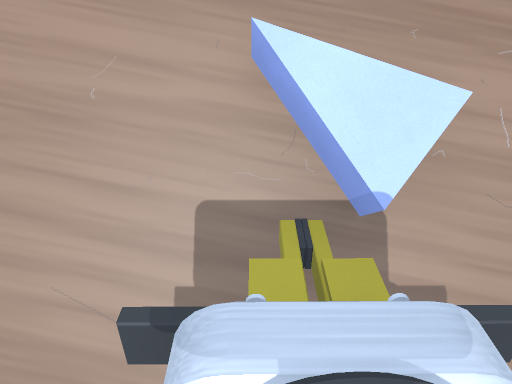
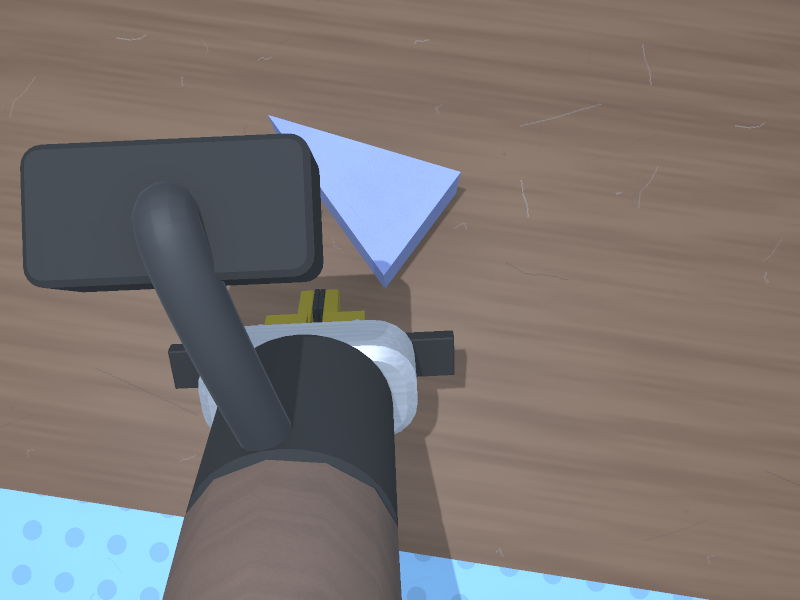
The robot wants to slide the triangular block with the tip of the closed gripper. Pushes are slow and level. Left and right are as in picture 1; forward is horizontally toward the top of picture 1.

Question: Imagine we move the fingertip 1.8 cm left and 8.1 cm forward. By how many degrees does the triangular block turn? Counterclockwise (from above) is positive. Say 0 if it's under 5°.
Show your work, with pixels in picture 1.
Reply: The push goes from (300, 228) to (253, 30).
In picture 1, it goes mostly up.
The center of mass is at (356, 118).
The push's line passes left of the center of mass.
Pushing up, left of the center of mass, turns it clockwise.
Answer: -10

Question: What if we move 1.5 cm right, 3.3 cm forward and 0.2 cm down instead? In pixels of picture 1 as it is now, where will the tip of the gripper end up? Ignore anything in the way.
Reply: (334, 145)

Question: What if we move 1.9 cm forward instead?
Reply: (299, 180)

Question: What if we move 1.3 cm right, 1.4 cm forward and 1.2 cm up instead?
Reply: (341, 187)
